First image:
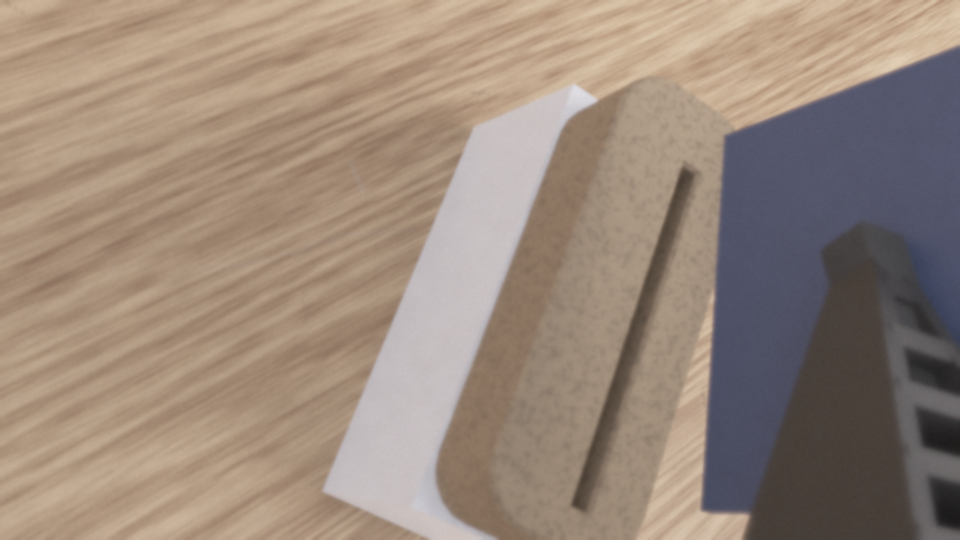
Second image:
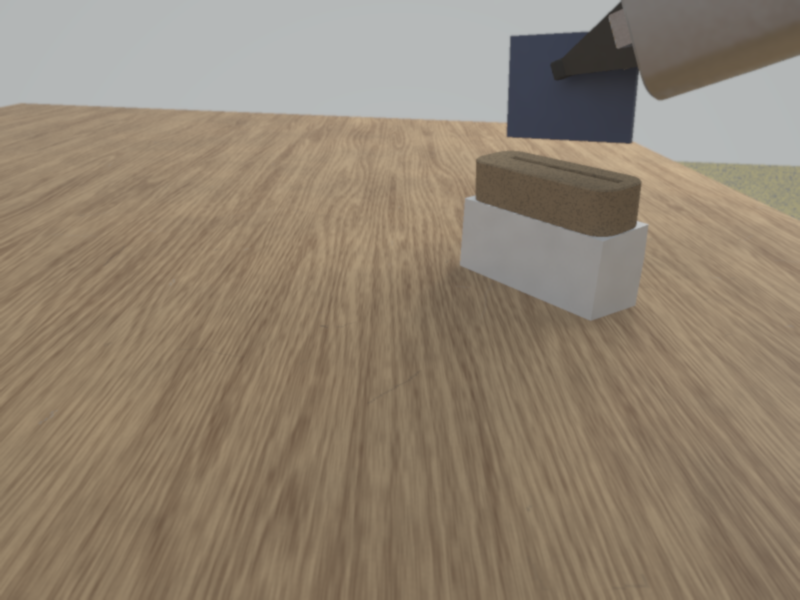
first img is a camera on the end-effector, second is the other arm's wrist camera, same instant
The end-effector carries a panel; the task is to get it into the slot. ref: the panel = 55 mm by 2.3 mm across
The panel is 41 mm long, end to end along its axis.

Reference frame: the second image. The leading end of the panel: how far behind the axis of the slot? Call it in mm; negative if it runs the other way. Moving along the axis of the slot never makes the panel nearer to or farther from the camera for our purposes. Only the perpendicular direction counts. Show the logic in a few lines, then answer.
The second image: leading end at (565, 140), slot at (562, 168)
The first image: leading end at (717, 314), slot at (639, 328)
Let g be the gap along the axis, d the offset away from the second image's camera, and s the offset to the right in the second image
s ≈ 0.5 mm
In the second image it looks 11.3 mm out along the axis: 0.97 g + 0.25 d = 11.3
In the first image it looks 11.1 mm out along the axis: 0.6 g + 0.8 d + 0.08 s = 11.1
Solving: g = 10.0 mm, d = 6.3 mm
Answer: 6.3

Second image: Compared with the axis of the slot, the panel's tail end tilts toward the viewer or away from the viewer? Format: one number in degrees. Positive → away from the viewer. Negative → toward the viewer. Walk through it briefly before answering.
If it were straight, the panel would be seen about 78° from end-on
It's seen about 85° from end-on
Its tail end leans 85 - 78 = 7° away from the viewer, so its leading end points toward the viewer
Answer: 7

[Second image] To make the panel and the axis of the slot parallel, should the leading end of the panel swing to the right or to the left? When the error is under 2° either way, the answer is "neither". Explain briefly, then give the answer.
Leading end at (565, 140)
30 mm back along its center line: (570, 62)
If it were straight, that would be at (570, 62)
The difference has a component of 0.3 px to the left
At about 2.63 px/mm, that's 0.3 / 2.63 = 0.1 mm
Its tail end leans asin(0.1 / 30) = 0° that way
Answer: neither

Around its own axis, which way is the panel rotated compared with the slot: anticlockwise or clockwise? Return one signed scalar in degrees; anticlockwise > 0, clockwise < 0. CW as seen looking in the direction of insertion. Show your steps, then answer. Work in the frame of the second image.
Across its leading end, its midline runs from (507, 137) to (630, 143)
Matched to the slot, that would run from (516, 136) to (622, 144)
So it's rolled about 12° anticlockwise
Answer: 12
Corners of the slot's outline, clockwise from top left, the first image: (684, 164), (697, 173), (588, 514), (572, 506)
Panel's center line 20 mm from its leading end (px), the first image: (838, 290)
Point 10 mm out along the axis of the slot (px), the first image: (682, 321)
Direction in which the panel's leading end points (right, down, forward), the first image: [-0.56, 0.18, 0.81]
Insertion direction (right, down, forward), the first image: [-0.46, 0.16, 0.87]
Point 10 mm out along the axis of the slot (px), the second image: (563, 143)
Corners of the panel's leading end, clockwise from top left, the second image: (506, 137), (509, 137), (632, 143), (629, 144)
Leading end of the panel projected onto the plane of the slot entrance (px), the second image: (563, 164)
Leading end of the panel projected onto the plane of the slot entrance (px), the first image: (673, 322)

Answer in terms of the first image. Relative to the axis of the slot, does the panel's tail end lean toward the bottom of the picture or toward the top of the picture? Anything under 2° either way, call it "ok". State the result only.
ok
